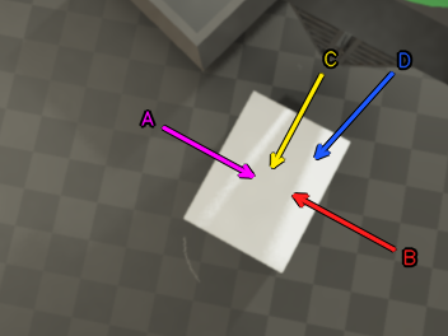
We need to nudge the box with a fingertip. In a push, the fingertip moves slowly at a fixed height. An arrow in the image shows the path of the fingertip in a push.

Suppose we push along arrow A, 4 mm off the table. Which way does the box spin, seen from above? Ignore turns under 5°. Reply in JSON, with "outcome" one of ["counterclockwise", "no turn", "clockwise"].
{"outcome": "no turn"}
